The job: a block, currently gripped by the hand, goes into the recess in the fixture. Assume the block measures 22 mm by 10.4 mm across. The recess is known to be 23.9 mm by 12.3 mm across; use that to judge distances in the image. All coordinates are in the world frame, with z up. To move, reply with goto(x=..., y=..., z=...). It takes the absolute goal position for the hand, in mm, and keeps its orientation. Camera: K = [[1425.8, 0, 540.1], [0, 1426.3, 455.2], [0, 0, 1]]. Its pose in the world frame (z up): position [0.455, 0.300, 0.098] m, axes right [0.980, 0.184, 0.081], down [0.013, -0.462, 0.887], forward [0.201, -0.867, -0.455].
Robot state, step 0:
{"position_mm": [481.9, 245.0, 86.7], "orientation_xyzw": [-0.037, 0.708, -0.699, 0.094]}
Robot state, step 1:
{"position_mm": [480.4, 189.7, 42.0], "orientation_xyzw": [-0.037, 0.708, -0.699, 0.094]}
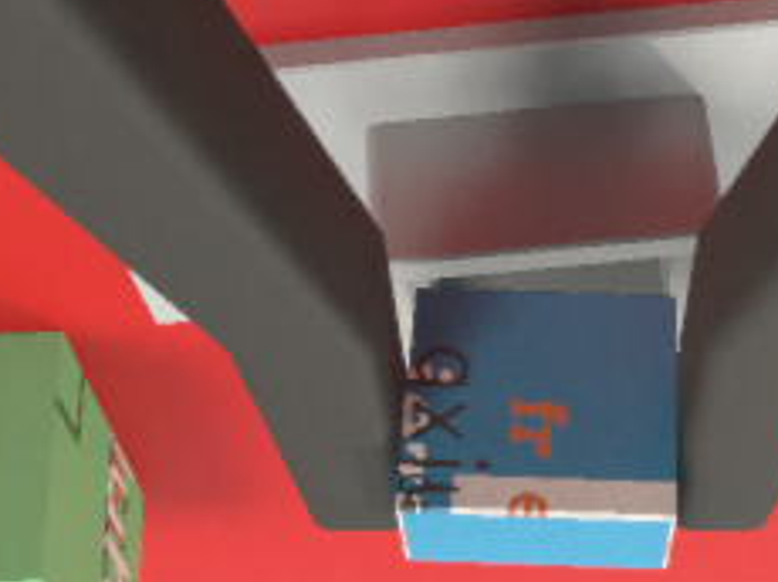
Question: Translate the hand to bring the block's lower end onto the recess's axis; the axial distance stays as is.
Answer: goto(x=484.8, y=175.6, z=42.0)
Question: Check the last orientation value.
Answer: [-0.037, 0.708, -0.699, 0.094]
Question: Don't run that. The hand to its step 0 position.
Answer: goto(x=481.9, y=245.0, z=86.7)
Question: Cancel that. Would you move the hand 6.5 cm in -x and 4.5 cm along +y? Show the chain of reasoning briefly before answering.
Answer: Now at [480.4, 189.7, 42.0]
Move by [-65.0, 45.0, 0.0]
x: 480.4 - 65.0 = 415.4
y: 189.7 + 45.0 = 234.7
z: 42.0 + 0.0 = 42.0
Answer: goto(x=415.4, y=234.7, z=42.0)
